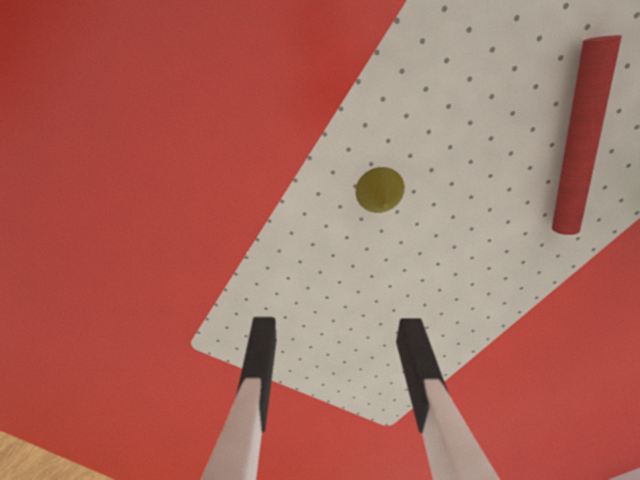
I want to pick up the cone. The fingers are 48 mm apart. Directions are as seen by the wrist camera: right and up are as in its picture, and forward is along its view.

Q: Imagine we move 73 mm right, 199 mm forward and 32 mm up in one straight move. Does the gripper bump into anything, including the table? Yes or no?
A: No
